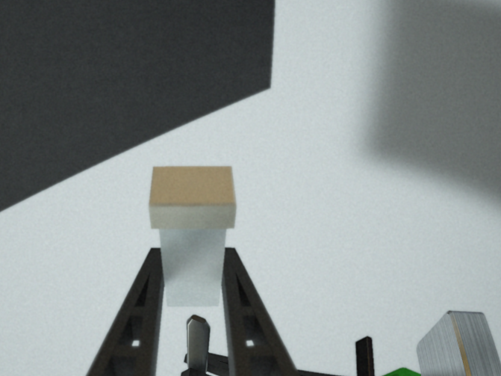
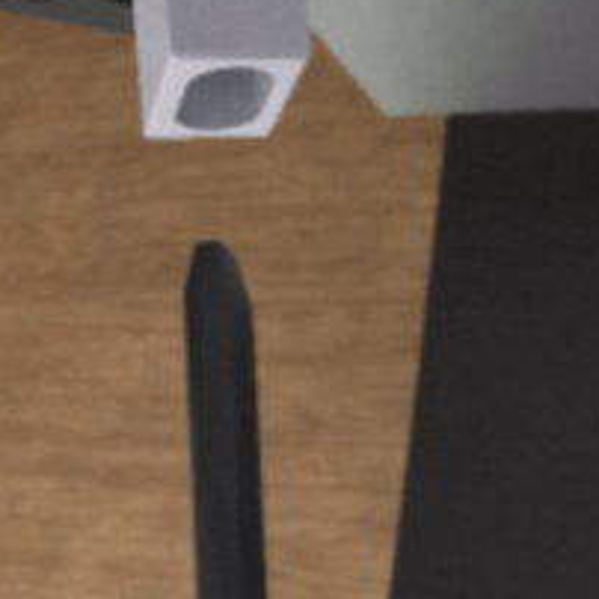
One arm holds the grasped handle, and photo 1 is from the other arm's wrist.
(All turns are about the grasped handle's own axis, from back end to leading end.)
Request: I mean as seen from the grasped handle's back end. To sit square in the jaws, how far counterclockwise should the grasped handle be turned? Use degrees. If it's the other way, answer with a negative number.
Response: -16

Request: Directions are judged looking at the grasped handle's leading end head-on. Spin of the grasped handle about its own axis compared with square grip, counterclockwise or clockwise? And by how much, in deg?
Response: clockwise, 16°

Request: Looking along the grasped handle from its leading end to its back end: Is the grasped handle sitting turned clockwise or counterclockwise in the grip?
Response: clockwise

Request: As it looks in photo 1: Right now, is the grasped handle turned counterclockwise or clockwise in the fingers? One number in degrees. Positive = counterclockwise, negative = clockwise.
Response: -16
